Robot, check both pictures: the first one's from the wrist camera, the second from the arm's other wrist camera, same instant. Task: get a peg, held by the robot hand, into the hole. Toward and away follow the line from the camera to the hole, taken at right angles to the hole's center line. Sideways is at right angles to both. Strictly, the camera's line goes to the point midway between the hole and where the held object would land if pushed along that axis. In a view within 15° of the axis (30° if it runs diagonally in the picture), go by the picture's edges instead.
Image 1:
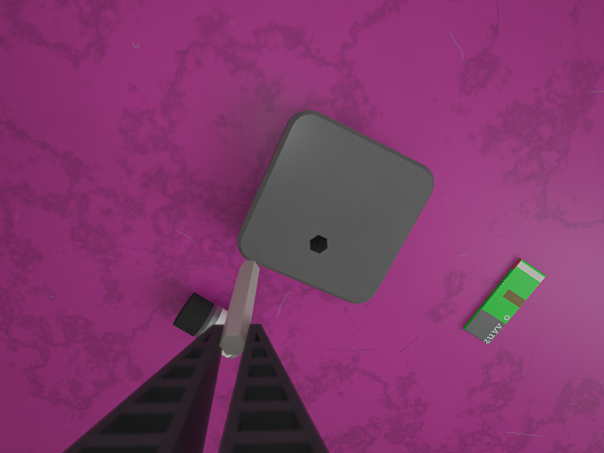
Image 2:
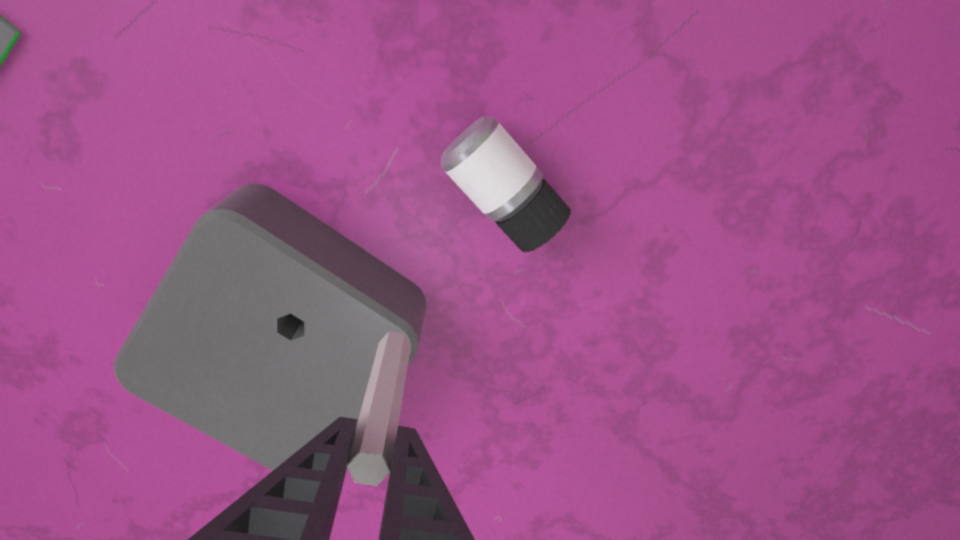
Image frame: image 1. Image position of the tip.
[249, 268]
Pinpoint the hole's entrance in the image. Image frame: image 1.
[318, 244]
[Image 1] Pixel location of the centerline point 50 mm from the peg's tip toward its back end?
[234, 338]
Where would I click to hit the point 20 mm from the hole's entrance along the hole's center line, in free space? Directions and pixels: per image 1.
[323, 259]
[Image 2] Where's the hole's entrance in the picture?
[290, 327]
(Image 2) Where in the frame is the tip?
[395, 344]
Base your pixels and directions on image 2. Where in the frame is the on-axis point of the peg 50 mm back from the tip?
[370, 458]
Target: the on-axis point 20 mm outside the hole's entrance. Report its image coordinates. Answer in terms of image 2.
[268, 364]
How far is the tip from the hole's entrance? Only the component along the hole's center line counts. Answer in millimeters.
10 mm
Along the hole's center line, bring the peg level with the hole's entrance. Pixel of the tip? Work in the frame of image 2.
[400, 326]
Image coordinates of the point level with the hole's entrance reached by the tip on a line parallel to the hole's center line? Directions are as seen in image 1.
[251, 260]
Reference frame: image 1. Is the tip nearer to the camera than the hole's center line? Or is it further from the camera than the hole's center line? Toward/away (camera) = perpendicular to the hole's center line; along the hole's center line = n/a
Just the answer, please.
further
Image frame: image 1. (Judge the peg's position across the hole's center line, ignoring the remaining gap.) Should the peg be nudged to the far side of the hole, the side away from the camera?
No
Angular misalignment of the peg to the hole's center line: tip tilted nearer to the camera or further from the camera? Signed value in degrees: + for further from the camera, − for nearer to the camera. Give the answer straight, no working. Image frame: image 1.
-4
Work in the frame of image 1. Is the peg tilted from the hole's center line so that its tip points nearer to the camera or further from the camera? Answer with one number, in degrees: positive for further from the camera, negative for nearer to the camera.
-4
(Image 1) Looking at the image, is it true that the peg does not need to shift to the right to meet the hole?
No
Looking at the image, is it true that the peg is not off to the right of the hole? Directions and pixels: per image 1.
Yes
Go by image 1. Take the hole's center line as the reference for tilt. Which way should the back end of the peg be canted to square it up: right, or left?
It should be canted right.
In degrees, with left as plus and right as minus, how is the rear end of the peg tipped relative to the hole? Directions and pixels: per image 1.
+2°
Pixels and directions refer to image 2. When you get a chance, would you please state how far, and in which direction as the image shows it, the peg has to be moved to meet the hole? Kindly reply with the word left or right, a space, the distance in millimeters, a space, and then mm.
left 29 mm
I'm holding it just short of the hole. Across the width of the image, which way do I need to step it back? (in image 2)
To the left.
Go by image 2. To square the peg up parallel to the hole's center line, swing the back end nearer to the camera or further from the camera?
further
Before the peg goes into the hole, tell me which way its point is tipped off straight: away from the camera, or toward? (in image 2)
Away
